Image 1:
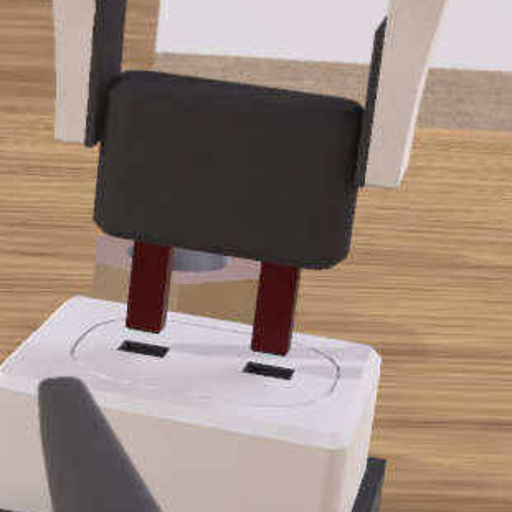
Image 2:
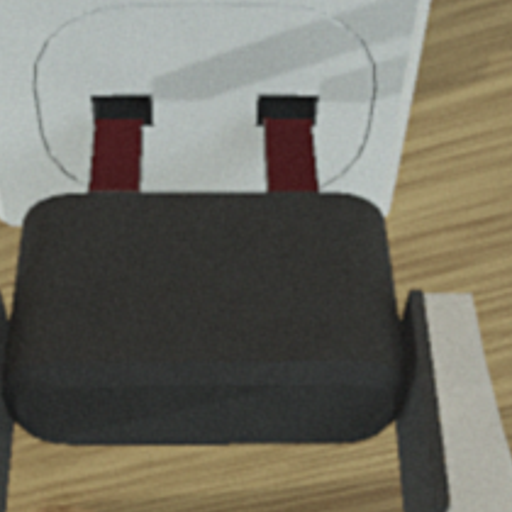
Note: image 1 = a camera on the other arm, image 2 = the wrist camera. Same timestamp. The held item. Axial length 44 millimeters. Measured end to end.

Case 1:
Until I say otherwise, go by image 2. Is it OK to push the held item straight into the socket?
Yes. It's lined up and straight, so push it straight in.
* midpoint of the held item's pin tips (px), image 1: (206, 340)
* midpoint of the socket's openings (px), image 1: (205, 359)
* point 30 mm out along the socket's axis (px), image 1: (225, 191)
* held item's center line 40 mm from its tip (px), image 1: (234, 111)
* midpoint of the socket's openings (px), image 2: (204, 110)
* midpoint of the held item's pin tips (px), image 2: (203, 127)
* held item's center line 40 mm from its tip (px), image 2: (204, 387)
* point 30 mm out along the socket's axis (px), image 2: (204, 288)
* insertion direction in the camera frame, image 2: [0.00, -0.82, 0.57]
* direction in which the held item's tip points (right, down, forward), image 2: [-0.01, -0.83, 0.56]
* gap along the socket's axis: 3 mm
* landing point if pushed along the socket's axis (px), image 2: (203, 109)
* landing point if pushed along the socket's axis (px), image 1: (204, 359)
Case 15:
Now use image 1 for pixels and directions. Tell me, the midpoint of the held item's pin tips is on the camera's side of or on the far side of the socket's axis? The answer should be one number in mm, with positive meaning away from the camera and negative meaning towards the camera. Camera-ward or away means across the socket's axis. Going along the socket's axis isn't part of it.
0
